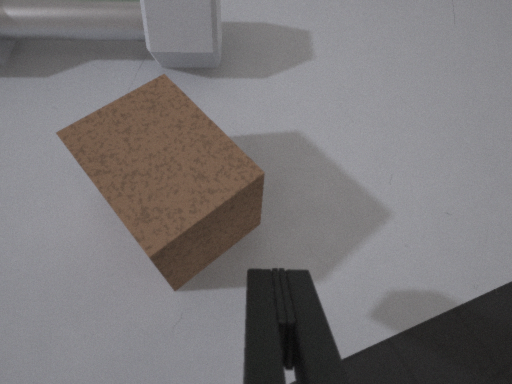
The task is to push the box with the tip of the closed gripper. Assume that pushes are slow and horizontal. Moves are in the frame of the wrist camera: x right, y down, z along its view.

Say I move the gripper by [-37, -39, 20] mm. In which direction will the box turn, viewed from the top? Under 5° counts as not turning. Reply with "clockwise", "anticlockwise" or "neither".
neither

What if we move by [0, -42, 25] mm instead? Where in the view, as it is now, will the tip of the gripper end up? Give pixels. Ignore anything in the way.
[274, 175]

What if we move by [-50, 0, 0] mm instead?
[141, 287]

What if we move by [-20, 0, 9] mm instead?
[223, 281]
